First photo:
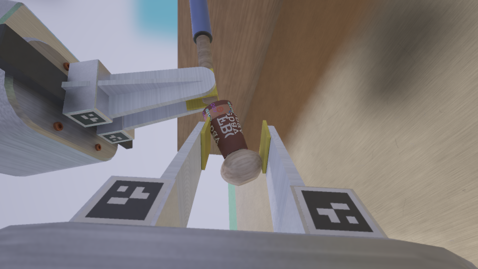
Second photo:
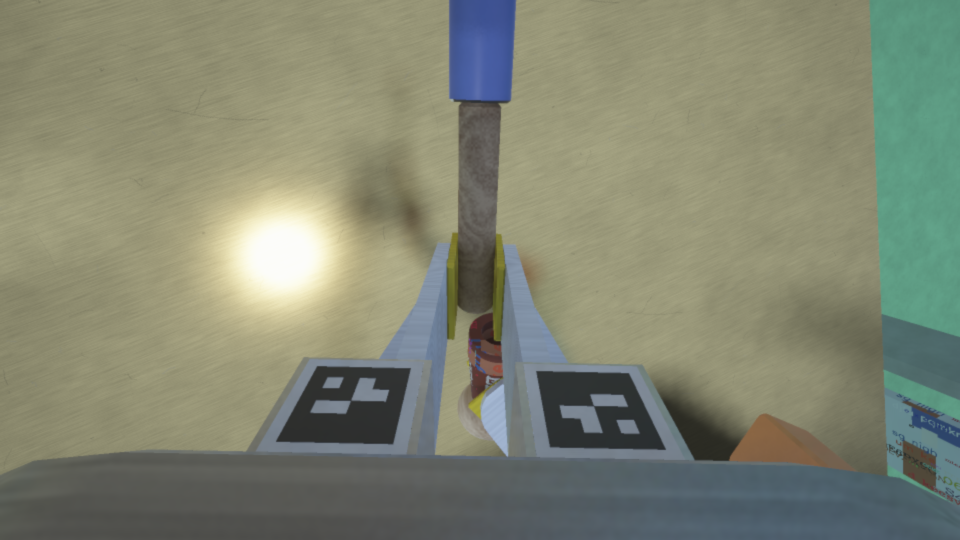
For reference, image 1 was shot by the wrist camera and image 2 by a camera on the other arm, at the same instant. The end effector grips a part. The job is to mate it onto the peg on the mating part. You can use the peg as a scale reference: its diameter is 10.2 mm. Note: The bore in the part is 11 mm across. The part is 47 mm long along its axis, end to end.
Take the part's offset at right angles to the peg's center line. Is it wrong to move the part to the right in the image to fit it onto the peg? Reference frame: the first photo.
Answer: Yes
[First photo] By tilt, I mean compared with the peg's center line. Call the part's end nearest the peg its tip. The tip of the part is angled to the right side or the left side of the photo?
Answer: It is angled to the left side.
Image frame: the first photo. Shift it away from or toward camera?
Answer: Away
